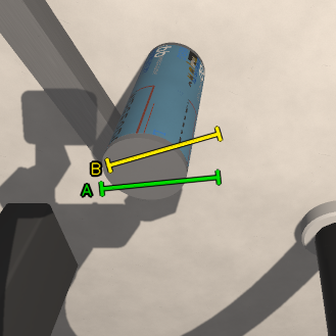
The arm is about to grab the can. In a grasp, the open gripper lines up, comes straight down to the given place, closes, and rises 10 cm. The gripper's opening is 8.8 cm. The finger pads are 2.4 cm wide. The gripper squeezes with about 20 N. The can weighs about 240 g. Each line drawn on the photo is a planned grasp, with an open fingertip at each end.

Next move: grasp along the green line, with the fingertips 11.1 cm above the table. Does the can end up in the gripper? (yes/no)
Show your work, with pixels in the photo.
Open fingertips: (101, 188) and (218, 177)
Way in: clear.
The fingers overlap it by 2.3 cm from their tips.
They only catch its edge, so the first finger pushes it aside.
Answer: no
